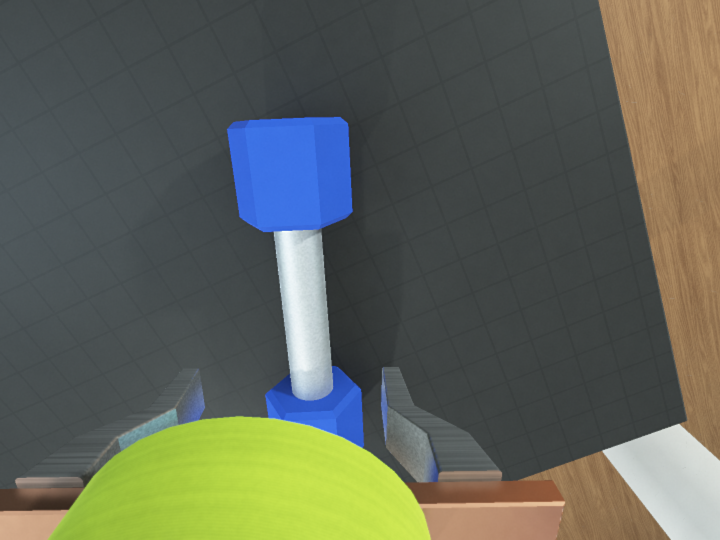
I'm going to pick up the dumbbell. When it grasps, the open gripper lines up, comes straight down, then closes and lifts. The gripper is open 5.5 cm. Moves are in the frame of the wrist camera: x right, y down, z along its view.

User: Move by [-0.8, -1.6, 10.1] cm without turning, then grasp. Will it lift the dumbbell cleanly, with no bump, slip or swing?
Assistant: Yes

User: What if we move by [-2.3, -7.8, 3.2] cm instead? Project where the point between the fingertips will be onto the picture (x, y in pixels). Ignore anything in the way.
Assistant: [245, 161]

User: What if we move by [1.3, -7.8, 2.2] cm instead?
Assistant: [339, 156]

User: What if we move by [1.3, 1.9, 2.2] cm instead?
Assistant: [338, 423]

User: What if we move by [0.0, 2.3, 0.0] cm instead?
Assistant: [292, 463]
